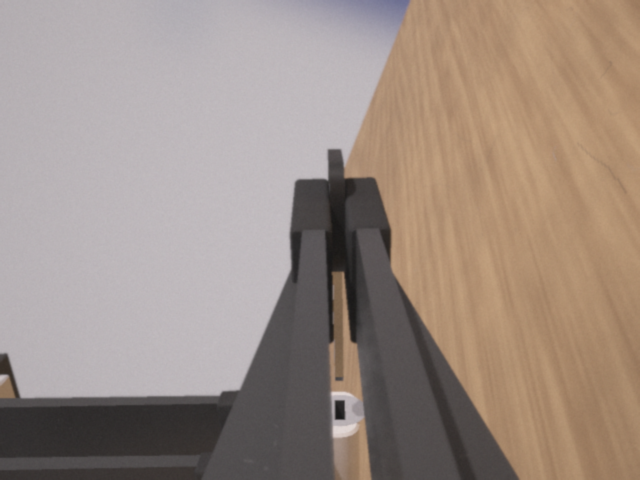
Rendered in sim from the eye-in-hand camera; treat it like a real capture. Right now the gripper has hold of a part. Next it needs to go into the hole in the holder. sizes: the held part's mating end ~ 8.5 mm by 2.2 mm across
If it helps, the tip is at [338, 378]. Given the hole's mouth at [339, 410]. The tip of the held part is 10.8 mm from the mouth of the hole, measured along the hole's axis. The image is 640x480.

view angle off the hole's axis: 56°
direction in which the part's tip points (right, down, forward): [0.02, 0.95, 0.32]
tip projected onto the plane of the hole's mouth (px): [339, 413]
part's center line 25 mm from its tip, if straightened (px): [337, 291]
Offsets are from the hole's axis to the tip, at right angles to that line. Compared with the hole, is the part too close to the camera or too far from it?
Too close
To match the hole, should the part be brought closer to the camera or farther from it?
Farther
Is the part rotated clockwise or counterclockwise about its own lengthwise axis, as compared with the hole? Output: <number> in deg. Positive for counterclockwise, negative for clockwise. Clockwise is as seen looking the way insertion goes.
2
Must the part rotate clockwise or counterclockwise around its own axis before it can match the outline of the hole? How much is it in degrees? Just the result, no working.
2° clockwise
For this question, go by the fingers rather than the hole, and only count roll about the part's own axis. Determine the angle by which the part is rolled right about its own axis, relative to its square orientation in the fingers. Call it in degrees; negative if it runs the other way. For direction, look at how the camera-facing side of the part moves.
0
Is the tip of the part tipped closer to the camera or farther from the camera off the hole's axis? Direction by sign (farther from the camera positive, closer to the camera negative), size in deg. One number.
0
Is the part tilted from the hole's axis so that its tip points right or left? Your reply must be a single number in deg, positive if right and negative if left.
0
